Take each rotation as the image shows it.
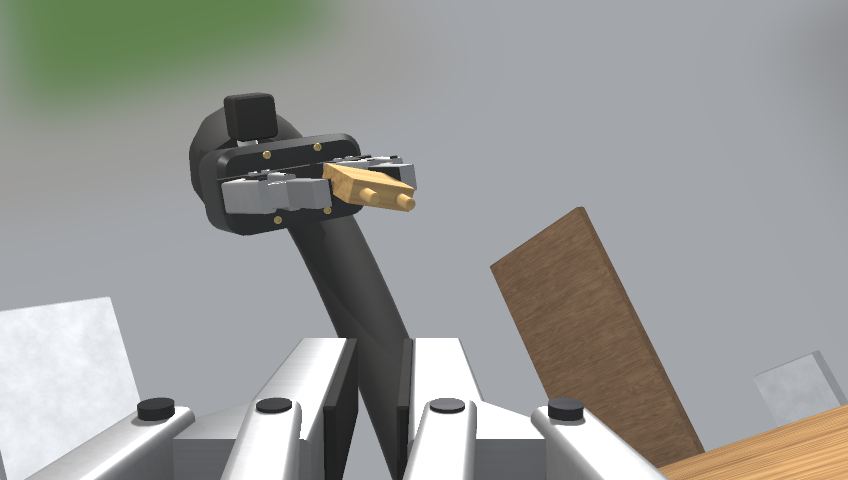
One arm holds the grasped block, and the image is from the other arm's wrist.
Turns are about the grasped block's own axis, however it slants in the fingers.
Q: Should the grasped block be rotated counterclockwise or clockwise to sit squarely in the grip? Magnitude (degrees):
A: 18° counterclockwise

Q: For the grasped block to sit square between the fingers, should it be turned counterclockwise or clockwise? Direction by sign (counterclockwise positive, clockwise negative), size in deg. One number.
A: 18
